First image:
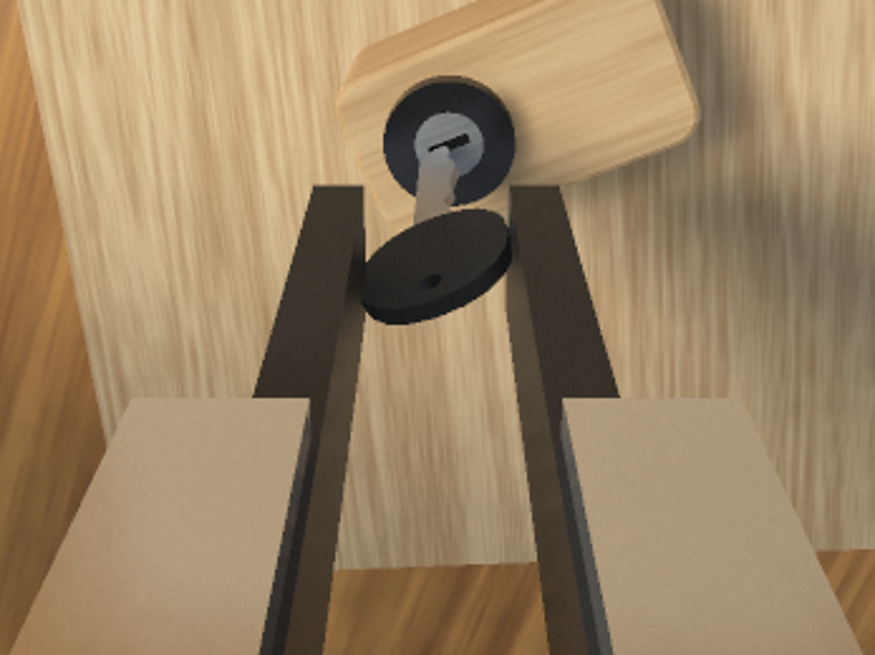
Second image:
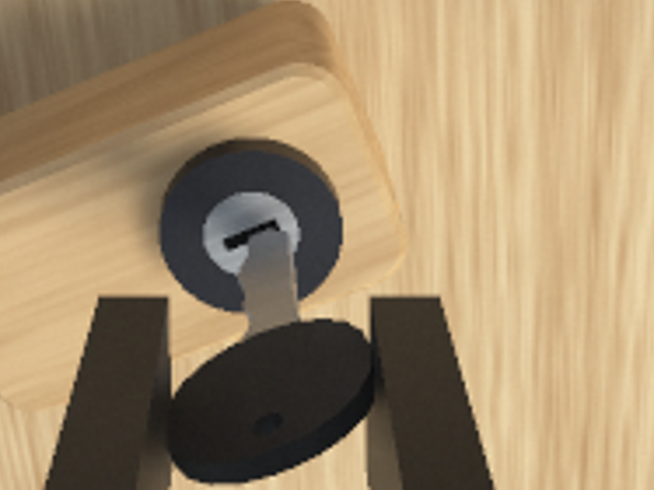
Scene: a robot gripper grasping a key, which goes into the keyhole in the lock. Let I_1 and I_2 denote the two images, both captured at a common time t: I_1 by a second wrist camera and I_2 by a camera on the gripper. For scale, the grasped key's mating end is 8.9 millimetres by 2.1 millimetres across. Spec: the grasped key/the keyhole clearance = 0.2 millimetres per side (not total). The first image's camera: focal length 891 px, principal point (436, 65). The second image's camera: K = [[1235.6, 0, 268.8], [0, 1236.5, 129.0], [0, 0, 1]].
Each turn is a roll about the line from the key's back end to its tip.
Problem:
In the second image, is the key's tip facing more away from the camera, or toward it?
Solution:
away
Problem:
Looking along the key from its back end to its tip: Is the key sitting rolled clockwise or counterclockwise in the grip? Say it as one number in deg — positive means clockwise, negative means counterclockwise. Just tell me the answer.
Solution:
-22
